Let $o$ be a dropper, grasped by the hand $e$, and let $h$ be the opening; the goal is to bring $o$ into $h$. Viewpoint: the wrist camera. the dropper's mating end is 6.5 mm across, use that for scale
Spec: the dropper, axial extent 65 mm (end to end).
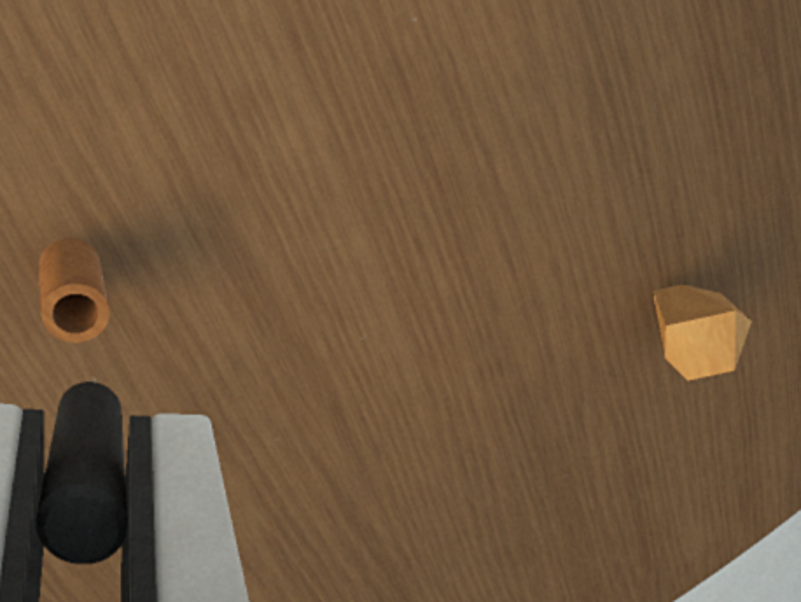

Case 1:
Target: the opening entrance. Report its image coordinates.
(75, 313)
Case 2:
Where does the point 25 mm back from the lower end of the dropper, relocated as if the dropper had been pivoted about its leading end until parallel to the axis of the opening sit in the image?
(105, 470)
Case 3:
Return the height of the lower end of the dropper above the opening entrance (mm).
28.1 mm
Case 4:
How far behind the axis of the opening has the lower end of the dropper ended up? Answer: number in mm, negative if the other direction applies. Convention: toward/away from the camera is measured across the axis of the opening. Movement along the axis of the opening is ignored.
-2.1
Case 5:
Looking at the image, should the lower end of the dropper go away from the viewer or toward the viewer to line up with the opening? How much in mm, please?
away, 2.1 mm
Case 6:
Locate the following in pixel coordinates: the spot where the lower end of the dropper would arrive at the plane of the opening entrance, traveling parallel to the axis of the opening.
(81, 303)
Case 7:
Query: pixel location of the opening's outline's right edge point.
(98, 311)
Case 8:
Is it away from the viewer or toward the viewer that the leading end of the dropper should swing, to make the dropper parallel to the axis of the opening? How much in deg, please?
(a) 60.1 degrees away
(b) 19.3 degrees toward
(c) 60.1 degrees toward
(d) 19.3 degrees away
b
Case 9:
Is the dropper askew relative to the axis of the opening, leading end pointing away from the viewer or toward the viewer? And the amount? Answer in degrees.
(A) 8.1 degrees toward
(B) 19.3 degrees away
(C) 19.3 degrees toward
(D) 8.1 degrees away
B
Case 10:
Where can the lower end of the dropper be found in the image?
(92, 380)
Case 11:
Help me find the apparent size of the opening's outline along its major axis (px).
46 px
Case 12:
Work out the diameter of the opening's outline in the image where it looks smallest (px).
40 px
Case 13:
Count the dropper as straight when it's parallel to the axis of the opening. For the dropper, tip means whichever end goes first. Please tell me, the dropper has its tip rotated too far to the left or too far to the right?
Too far to the right.
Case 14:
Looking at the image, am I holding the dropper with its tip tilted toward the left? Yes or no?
No
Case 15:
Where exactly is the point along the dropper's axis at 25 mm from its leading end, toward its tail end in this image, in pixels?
(89, 421)
